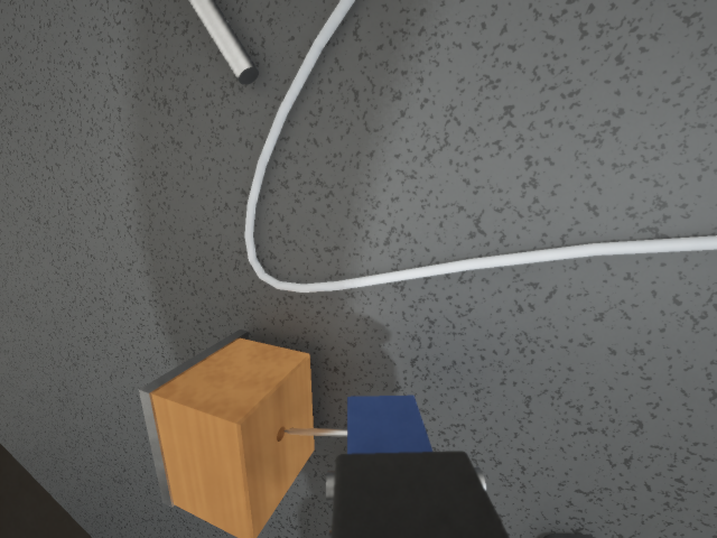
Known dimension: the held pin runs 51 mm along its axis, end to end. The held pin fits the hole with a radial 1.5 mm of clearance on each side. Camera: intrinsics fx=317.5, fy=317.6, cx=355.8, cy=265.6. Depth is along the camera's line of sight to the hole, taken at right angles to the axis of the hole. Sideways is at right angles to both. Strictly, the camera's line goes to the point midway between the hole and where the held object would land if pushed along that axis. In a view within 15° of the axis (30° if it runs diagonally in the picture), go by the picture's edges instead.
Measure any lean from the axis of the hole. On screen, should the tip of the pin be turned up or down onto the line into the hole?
up

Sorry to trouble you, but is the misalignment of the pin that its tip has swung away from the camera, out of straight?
Yes
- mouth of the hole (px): (281, 433)
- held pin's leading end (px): (284, 431)
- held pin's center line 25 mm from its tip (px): (341, 432)
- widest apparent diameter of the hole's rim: 16 px
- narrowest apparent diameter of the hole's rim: 7 px
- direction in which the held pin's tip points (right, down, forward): [-0.88, 0.20, 0.43]
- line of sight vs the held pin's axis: 50°

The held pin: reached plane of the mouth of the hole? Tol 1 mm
yes
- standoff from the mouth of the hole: 0.2 mm
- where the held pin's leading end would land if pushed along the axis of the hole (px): (283, 430)
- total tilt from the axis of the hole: 18°
